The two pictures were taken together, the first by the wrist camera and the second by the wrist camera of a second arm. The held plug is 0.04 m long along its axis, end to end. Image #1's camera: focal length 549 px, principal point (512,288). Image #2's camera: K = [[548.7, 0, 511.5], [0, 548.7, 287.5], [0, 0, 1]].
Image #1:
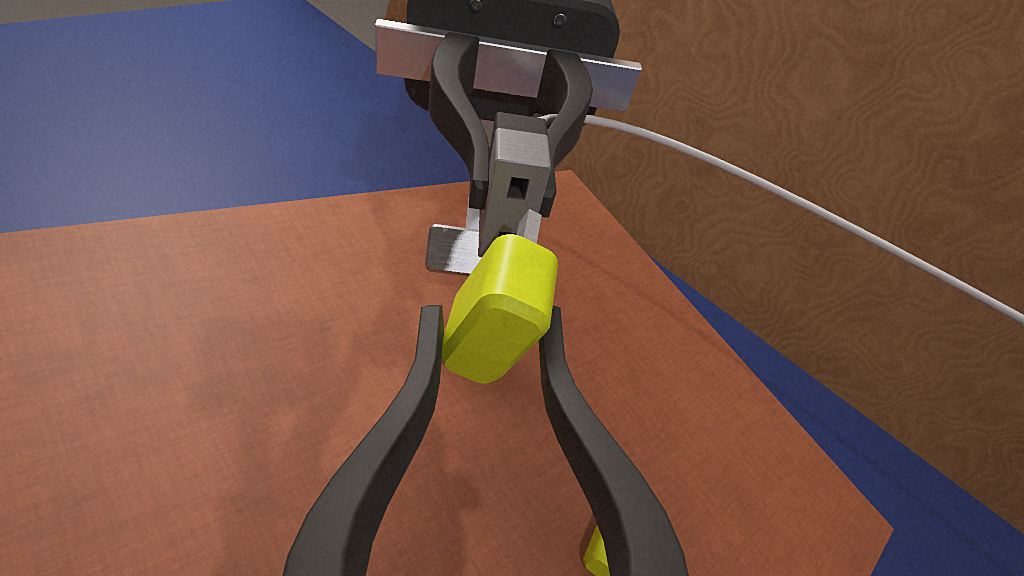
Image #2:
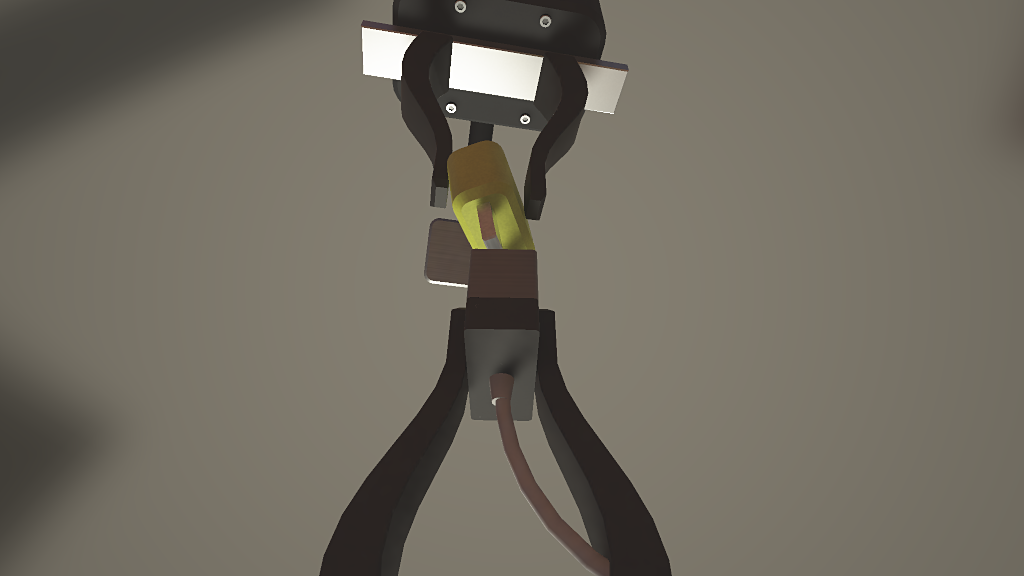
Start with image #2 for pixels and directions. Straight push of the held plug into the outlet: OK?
Not yet. Tilt the held plug's rear end 9° to the right, pivoting on its leading end. Twist it 17° anticlockwise, as seen from its rear end. Then slide it straight in.

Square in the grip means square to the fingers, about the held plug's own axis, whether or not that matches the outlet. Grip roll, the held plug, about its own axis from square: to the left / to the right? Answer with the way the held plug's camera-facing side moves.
Left
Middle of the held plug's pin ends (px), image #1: (512,241)
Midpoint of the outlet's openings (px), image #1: (511,216)
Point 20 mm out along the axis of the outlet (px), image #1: (512,262)
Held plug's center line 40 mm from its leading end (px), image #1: (489,348)
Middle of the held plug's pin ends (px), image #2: (504,270)
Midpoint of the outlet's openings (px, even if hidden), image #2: (503,301)
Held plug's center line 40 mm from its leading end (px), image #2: (486,185)
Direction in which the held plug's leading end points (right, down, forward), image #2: [0.16, 0.74, -0.65]
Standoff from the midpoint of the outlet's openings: 11.7 mm
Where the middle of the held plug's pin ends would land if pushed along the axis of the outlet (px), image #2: (503,302)
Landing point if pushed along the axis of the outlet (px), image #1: (512,215)
